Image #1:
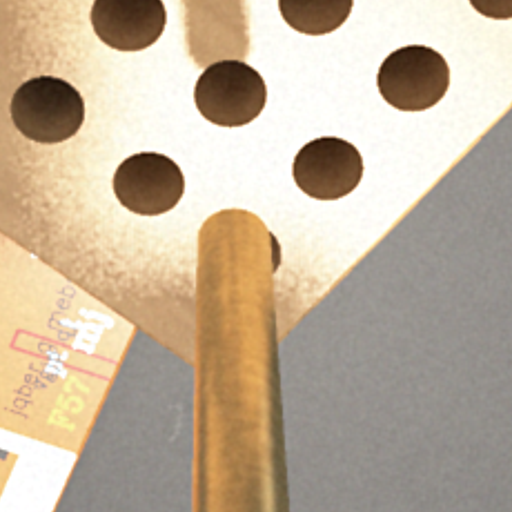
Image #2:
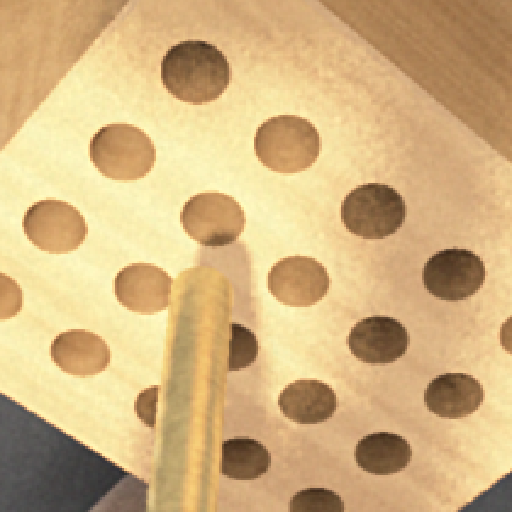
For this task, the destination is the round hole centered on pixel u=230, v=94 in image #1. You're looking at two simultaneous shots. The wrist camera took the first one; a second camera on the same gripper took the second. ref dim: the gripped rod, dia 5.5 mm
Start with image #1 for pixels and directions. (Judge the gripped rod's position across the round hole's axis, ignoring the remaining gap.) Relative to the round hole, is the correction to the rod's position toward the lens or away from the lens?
Toward the lens

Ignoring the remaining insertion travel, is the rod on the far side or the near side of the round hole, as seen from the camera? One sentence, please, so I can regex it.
It is on the far side.

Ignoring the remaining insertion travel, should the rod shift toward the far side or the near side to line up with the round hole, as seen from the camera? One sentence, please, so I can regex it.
It should shift toward the near side.
